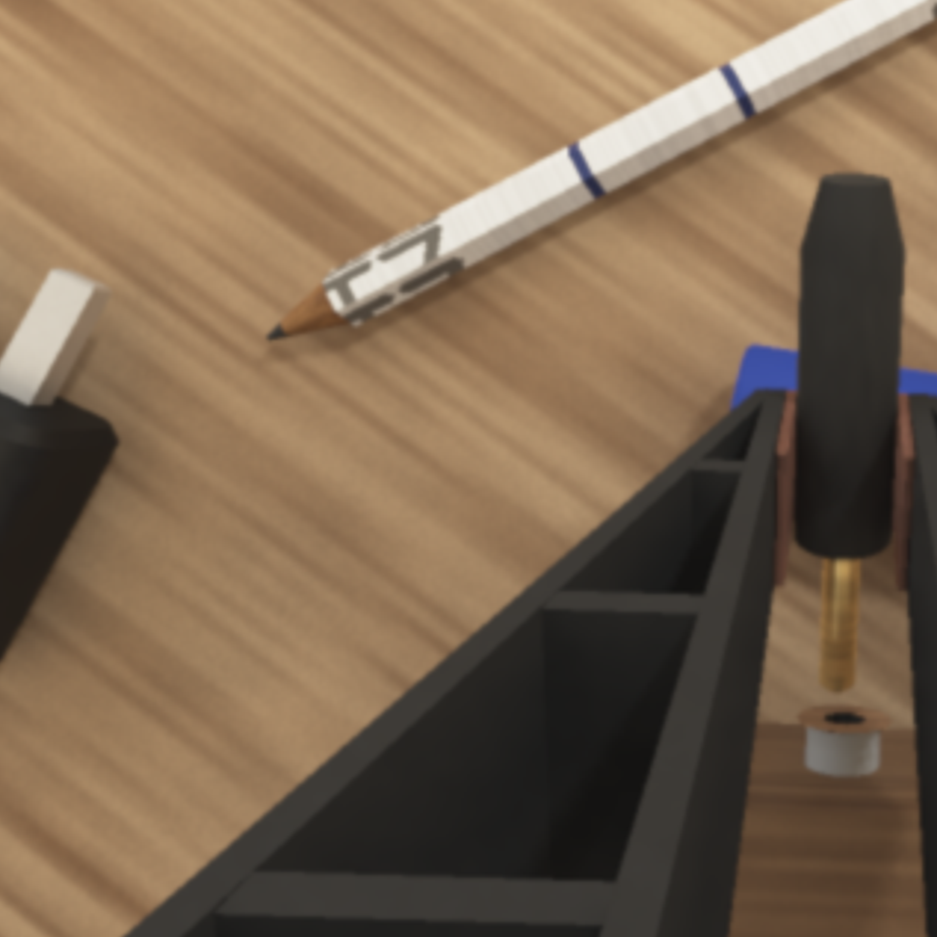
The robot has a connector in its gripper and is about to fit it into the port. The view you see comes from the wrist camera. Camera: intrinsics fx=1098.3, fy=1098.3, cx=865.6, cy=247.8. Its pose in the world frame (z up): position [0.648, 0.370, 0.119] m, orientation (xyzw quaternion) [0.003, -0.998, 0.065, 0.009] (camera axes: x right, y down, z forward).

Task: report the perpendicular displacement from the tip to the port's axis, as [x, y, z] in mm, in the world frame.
[-0.9, 0.0, 3.4]
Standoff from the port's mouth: 2.5 mm
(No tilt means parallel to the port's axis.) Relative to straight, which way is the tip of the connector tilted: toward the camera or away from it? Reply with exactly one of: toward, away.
away
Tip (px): [837, 685]
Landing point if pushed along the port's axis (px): [835, 709]
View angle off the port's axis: 74°
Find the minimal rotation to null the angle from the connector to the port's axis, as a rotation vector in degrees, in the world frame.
[21, -1, -1]
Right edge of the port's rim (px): [865, 719]
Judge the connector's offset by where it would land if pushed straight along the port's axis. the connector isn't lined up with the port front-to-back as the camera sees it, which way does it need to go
forward, toward the camera
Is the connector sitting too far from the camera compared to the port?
Yes
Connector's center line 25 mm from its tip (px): [844, 473]
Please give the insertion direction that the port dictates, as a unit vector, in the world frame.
[0.04, 1.00, 0.00]
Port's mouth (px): [844, 718]
